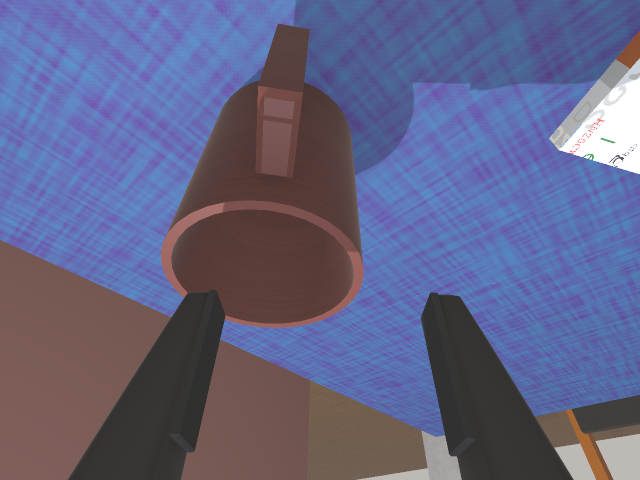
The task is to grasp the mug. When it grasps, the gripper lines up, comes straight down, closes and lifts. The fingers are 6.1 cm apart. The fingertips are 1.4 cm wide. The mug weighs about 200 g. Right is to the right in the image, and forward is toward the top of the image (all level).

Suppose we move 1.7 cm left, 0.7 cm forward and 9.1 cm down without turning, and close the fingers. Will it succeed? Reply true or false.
false

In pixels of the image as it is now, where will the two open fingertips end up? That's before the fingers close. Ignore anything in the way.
[221, 128] and [352, 128]

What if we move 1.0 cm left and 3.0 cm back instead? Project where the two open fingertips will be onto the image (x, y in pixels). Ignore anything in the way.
[210, 349] and [378, 351]

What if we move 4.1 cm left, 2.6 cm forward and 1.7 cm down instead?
[70, 199] and [285, 201]
